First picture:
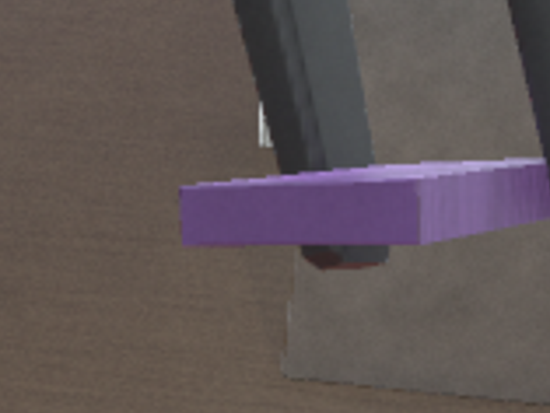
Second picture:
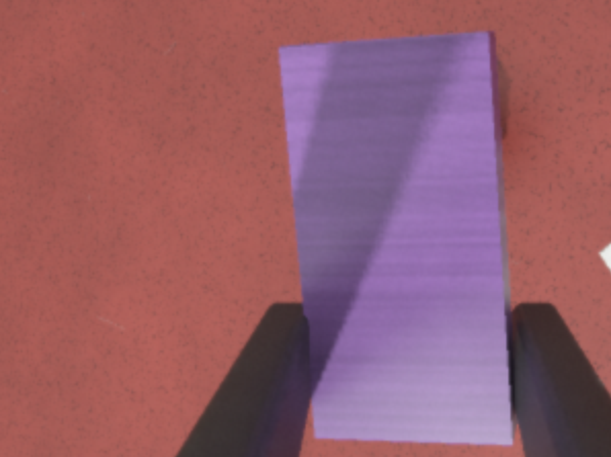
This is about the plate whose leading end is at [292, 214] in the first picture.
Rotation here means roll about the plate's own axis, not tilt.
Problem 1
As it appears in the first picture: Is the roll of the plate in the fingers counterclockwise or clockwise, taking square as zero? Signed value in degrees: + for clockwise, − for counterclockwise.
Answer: 13

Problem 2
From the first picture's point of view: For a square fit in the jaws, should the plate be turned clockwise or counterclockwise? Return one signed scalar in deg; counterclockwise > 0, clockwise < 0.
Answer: 13
